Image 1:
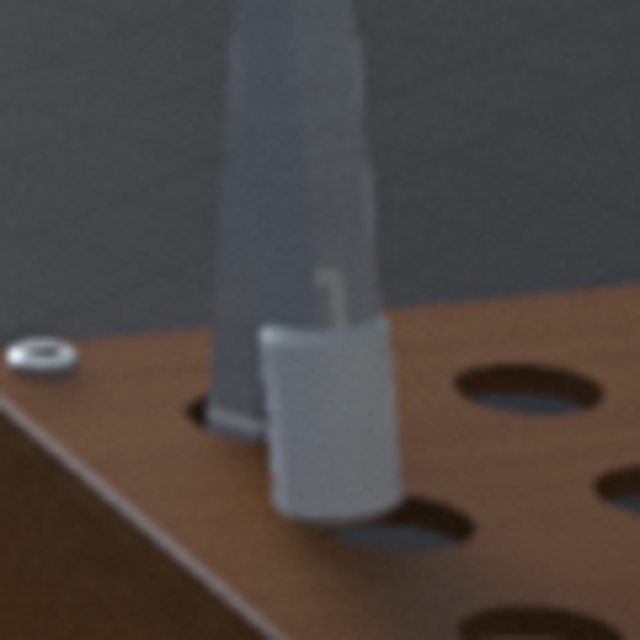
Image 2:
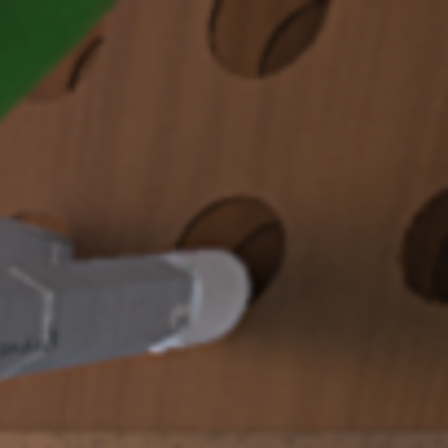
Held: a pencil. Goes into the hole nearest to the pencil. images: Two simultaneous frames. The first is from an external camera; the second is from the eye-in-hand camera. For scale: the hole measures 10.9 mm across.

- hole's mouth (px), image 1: (396, 522)
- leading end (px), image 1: (340, 512)
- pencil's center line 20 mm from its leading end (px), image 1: (316, 235)
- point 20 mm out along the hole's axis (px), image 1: (415, 250)
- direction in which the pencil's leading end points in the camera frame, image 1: [0.13, 0.97, 0.22]
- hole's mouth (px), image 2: (227, 256)
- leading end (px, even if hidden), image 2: (208, 296)
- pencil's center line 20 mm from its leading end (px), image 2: (128, 307)
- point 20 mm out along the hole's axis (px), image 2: (179, 239)
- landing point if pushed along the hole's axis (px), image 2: (209, 297)
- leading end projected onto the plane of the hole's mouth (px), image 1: (339, 521)
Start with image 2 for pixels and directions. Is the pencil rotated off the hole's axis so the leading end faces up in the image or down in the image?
up
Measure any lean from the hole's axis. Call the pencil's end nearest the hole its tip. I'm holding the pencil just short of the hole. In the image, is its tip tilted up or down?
Up
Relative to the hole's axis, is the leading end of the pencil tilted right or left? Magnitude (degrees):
7° right
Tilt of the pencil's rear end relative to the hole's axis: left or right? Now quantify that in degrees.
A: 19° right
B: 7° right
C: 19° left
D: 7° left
D
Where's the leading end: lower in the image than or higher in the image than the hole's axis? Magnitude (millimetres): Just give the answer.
4 mm lower
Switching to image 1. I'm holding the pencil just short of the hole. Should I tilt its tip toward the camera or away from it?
Away from the camera.
